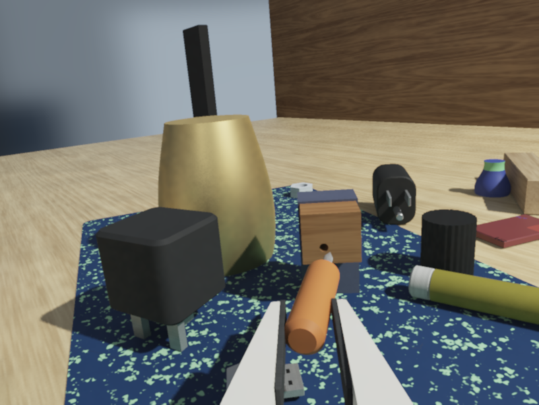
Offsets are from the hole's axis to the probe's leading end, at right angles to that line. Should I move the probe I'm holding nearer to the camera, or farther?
I should move it farther.
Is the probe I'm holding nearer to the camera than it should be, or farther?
It's nearer than it should be.
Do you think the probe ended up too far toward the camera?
Yes
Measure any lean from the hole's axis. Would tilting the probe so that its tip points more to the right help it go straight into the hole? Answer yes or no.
no
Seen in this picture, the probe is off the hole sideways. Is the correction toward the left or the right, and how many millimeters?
Toward the left, 2.2 mm
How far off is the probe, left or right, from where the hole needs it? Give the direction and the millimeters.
2.2 mm right
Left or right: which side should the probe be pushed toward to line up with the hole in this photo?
left
